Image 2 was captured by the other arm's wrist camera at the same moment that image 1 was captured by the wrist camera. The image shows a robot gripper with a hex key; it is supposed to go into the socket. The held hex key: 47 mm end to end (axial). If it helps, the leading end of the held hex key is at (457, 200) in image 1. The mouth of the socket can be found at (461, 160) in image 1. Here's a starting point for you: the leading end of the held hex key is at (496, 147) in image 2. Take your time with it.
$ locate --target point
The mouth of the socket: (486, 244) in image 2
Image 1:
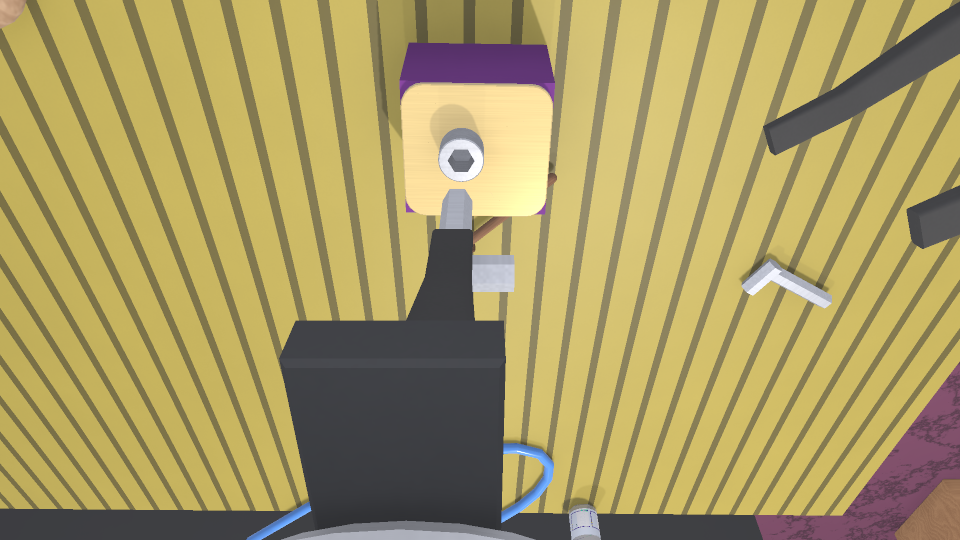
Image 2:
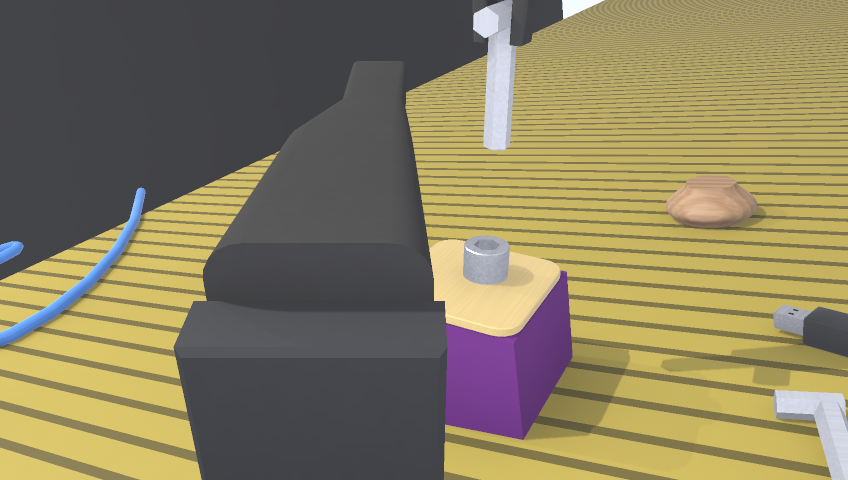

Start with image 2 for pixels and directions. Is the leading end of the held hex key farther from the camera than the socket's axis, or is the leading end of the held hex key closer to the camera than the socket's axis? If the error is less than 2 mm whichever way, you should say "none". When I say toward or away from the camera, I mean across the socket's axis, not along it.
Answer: none
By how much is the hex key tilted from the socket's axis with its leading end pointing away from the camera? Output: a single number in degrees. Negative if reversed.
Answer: 0
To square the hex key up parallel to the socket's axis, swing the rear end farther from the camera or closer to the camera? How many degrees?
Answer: 0°
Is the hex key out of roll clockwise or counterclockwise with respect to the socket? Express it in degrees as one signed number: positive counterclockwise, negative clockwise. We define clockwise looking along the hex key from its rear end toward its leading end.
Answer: 1
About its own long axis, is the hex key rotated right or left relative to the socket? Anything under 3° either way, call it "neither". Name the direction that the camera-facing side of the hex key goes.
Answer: neither
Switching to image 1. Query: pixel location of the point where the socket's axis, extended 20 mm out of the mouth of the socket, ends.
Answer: (459, 183)
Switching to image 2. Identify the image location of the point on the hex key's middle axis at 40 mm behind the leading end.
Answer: (503, 23)
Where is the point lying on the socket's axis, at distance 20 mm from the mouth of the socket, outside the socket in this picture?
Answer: (489, 192)
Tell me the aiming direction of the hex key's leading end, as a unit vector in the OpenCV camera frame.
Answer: [-0.01, 0.90, 0.43]
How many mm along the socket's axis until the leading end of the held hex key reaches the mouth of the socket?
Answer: 36.2 mm
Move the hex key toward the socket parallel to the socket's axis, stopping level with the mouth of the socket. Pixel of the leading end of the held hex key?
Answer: (491, 245)
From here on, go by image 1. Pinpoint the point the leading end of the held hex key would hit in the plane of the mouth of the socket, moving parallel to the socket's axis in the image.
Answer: (460, 156)
